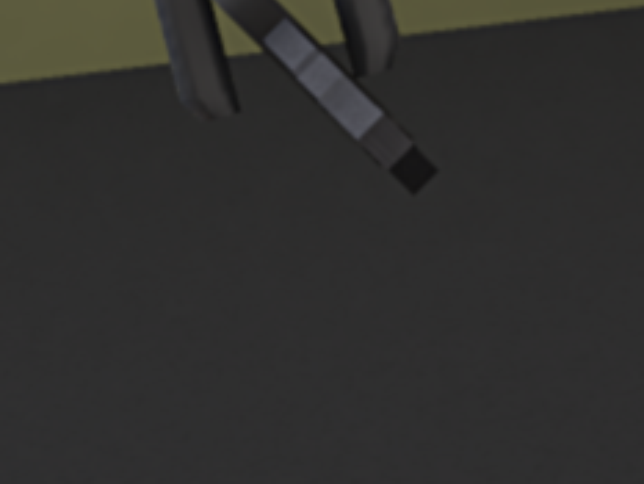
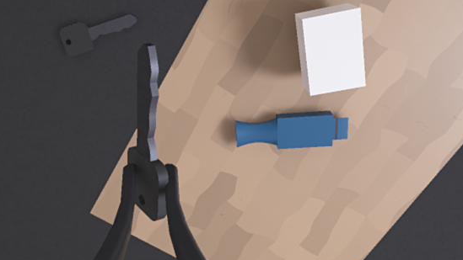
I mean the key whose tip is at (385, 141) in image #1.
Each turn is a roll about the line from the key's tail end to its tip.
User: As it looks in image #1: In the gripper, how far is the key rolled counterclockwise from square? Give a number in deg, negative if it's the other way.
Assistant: +30
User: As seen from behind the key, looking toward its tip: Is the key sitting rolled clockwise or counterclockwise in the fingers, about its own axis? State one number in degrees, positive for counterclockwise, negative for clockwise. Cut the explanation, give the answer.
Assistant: -30
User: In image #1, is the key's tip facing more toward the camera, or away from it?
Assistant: Toward
